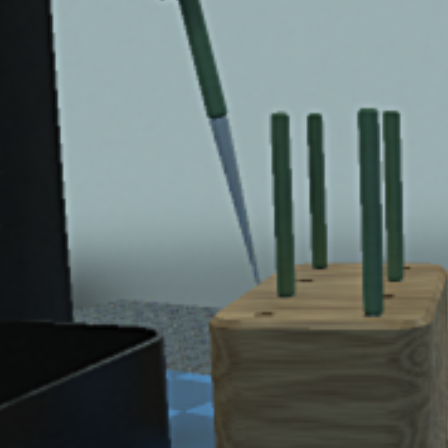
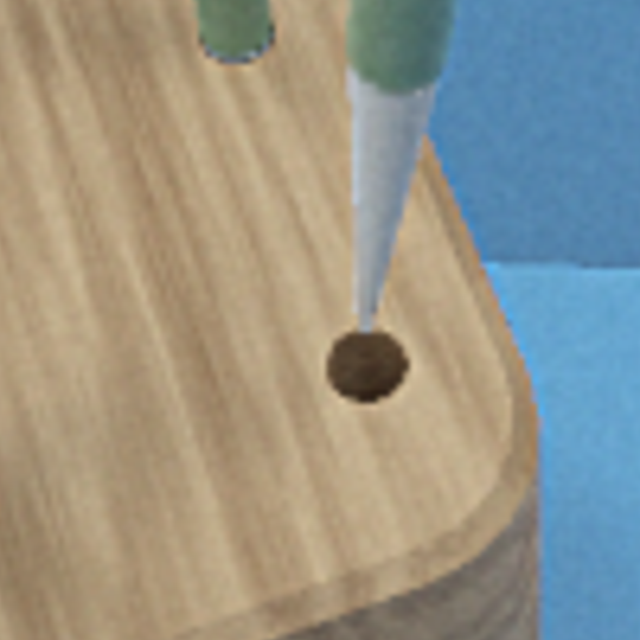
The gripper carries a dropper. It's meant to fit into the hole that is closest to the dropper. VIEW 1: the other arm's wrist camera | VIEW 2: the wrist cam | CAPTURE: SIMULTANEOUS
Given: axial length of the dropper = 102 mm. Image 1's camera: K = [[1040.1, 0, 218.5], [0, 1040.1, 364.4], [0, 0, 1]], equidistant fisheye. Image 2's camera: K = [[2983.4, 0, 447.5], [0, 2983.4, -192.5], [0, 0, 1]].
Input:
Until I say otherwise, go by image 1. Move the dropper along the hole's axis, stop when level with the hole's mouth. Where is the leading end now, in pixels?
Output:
(260, 314)

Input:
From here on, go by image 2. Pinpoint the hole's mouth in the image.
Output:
(367, 365)

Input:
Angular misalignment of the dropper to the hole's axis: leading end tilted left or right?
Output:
Left

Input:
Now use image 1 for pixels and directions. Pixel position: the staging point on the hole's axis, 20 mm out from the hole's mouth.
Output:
(261, 242)

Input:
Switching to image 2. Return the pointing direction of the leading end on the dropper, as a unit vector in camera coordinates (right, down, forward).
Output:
[-0.06, 0.47, 0.88]

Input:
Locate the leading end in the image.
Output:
(364, 326)

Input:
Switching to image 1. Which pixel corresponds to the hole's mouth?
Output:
(264, 314)

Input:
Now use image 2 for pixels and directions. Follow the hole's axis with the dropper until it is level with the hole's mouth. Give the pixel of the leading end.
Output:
(370, 383)

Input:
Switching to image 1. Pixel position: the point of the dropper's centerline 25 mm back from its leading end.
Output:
(237, 196)

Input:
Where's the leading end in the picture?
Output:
(258, 284)

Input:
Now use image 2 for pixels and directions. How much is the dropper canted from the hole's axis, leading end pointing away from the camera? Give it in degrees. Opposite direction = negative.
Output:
10

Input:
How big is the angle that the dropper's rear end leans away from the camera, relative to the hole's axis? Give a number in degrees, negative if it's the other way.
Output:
-10

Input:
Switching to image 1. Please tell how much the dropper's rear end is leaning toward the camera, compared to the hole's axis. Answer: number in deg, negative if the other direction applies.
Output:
-1
